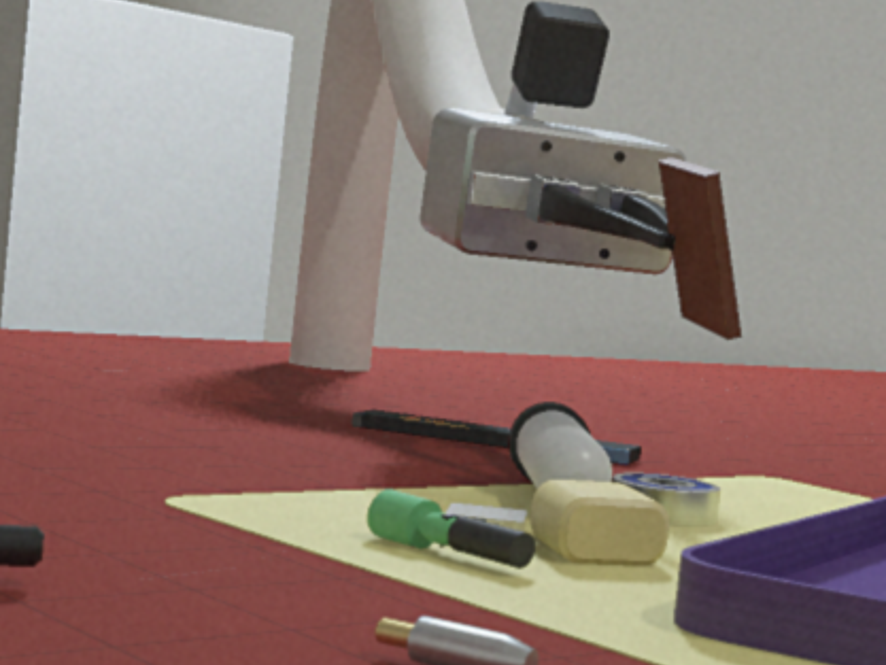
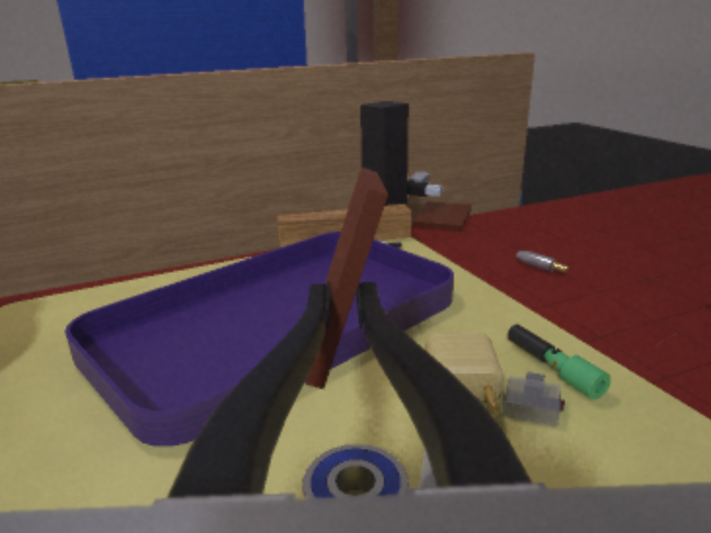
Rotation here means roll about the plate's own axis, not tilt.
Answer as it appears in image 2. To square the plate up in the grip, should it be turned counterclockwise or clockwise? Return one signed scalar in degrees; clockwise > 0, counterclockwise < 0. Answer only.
-19

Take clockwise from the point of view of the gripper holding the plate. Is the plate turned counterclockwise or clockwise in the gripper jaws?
clockwise

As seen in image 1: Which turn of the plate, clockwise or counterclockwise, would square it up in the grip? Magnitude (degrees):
19° clockwise

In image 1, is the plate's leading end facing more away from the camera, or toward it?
toward

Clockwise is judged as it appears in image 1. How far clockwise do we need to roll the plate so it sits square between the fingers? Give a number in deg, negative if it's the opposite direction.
+19
